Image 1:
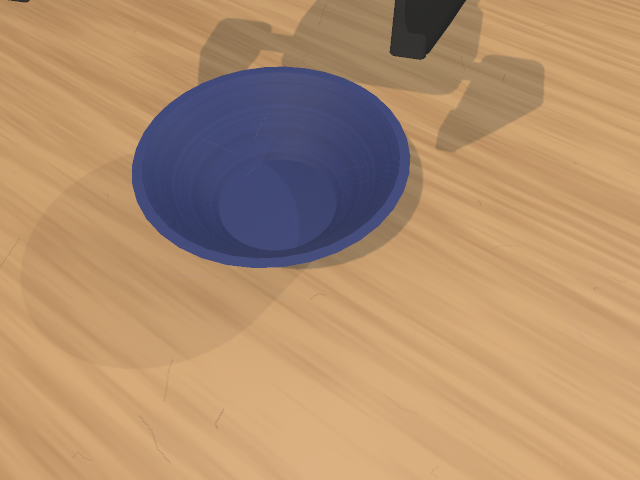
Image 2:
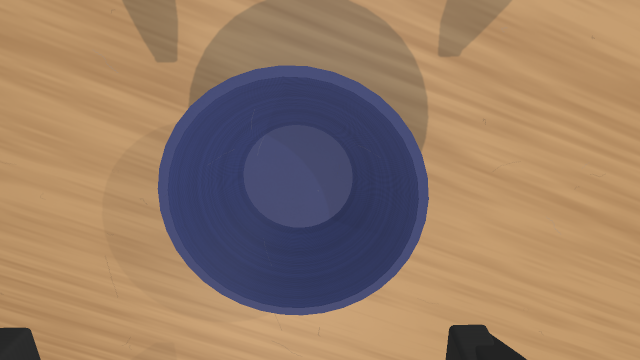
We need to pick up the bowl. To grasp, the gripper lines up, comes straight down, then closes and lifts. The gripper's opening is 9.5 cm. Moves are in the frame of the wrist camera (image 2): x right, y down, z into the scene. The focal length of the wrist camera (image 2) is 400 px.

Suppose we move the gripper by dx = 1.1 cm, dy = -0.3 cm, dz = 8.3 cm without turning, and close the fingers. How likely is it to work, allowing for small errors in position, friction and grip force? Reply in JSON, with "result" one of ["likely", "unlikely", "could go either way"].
{"result": "could go either way"}
